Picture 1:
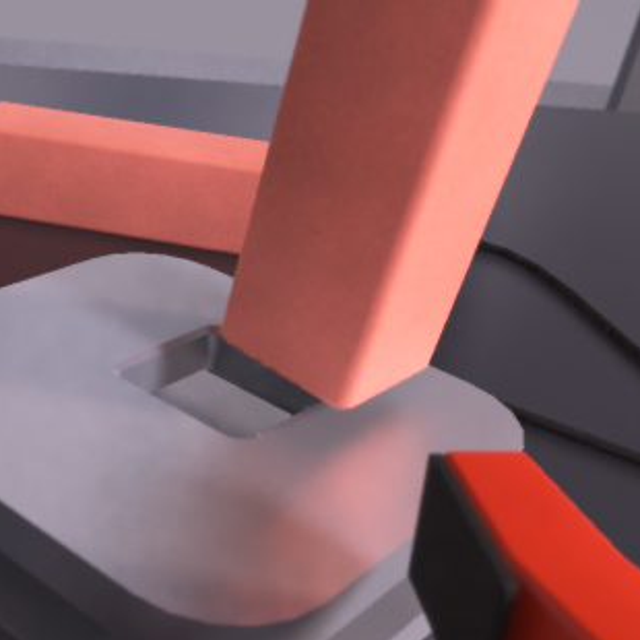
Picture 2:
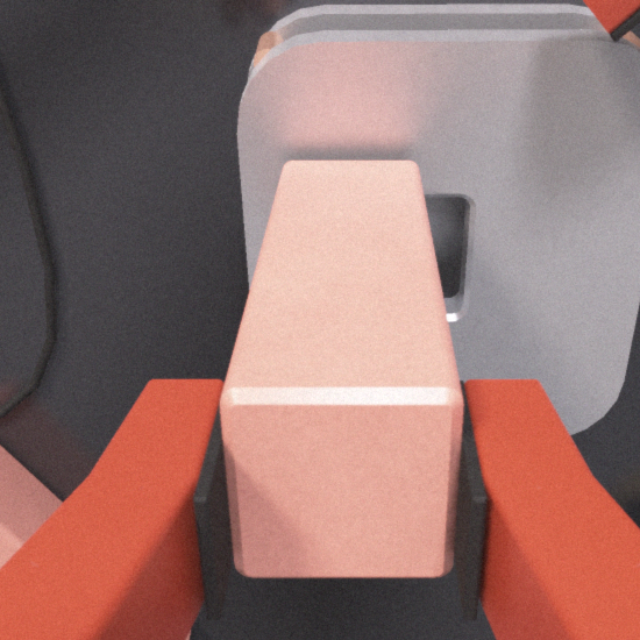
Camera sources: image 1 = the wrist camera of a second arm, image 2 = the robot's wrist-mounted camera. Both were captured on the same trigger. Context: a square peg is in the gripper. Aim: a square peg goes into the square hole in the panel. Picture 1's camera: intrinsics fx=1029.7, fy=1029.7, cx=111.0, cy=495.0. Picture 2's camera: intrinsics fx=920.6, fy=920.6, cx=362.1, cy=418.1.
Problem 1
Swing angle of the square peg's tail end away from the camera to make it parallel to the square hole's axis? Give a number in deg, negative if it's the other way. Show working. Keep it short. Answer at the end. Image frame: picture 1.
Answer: Leading end at [322, 355]
30 mm back along its center line: [387, 161]
If it were straight, that would be at [368, 155]
The difference has a component of 1.8 px closer to the camera
At about 2.2 px/mm, that's 1.8 / 2.2 = 0.8 mm
Its tail end leans asin(0.8 / 30) = 2° that way, so its leading end points farther from the camera
Answer: 2

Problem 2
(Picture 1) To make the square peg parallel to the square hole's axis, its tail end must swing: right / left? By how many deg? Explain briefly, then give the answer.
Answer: Leading end at [322, 355]
30 mm back along its center line: [387, 161]
If it were straight, that would be at [368, 155]
The difference has a component of 20.0 px right
At about 7.64 px/mm, that's 20.0 / 7.64 = 2.6 mm
Its tail end leans asin(2.6 / 30) = 5° that way, so its leading end points left
Answer: 5° left

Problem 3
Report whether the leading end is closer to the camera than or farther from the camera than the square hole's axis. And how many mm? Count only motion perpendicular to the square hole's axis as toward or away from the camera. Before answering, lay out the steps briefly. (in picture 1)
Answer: Picture 1: leading end at [322, 355], square hole at [227, 376]
Picture 2: leading end at [351, 224], square hole at [403, 260]
Let g be the gap along the axis, d the offset away from picture 1's camera, and s the offset to the right in picture 1
s ≈ 13.3 mm
In picture 1 it looks 5.5 mm out along the axis: 0.88 g + 0.47 d - 0.02 s = 5.5
In picture 2 it looks -8.4 mm across the axis (right is positive): -0.92 d - 0.4 s = -8.4
Solving: g = 4.8 mm, d = 3.3 mm
Answer: 3.3 mm farther

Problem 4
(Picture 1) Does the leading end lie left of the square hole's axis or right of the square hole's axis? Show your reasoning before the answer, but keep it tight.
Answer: Leading end at [322, 355], square hole at [227, 376]
Gap along the axis ≈ 4.7 mm
Pushed straight in, it lands at [316, 382]
Its miss has a component of 88.0 px right
Scale that way ≈ 6.61 px/mm
Offset = 88.0 / 6.61 = 13.3 mm
Answer: Right
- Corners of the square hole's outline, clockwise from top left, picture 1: [112, 368], [216, 325], [340, 384], [240, 439]
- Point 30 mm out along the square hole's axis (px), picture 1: [261, 182]
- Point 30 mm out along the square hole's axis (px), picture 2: [413, 341]
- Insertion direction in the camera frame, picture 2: [-0.02, -0.58, 0.81]
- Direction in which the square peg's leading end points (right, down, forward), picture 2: [0.00, -0.51, 0.86]
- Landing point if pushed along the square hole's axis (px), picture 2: [350, 214]

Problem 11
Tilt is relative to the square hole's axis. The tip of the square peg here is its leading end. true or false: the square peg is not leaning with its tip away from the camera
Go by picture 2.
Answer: false

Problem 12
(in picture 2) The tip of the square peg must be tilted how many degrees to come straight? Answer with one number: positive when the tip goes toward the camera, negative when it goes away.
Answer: +5°

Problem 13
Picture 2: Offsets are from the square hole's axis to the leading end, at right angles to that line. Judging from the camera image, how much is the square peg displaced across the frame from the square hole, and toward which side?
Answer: 9.1 mm toward the left

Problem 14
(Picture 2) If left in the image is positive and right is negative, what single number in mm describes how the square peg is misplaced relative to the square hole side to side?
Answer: +9.1 mm
